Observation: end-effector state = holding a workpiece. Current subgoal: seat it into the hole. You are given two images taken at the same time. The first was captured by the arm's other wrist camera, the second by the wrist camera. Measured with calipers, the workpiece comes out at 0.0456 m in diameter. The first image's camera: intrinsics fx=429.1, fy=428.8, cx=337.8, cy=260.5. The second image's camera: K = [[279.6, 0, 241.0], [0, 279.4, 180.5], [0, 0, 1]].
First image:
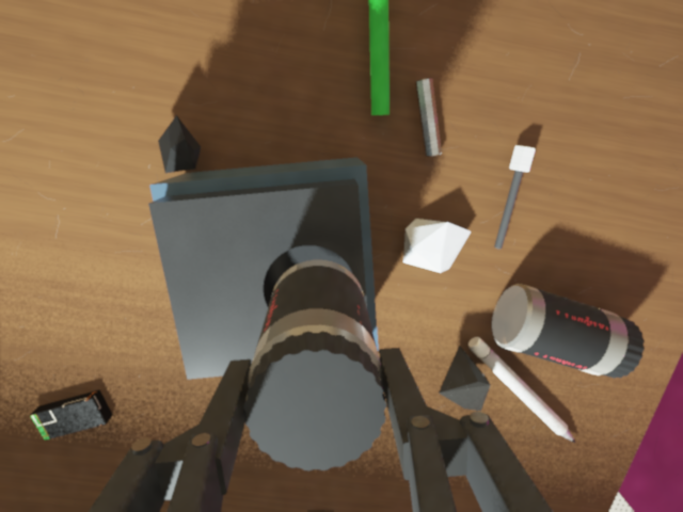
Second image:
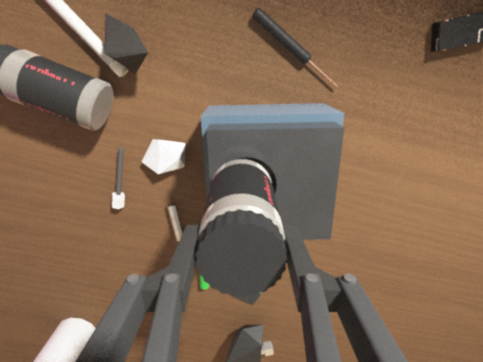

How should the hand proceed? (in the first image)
Move the workpiece 5 mm left and 3 mm closer to the camera. Then push it straight in.
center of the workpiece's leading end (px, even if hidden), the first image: (318, 302)
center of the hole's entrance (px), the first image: (309, 290)
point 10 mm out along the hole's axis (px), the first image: (309, 297)
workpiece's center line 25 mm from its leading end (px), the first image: (317, 324)
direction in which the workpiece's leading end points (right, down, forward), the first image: [-0.04, -0.30, 0.95]
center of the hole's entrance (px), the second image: (246, 185)
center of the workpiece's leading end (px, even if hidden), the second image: (241, 187)
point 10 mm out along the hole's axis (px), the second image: (246, 191)
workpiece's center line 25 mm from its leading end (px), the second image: (241, 202)
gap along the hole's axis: 9 mm
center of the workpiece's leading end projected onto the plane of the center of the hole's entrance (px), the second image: (241, 182)
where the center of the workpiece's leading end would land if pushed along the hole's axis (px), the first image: (318, 295)
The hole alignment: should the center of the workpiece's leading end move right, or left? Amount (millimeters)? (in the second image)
4 mm right
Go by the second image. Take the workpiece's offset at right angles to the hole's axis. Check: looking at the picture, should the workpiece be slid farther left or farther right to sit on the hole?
Farther right
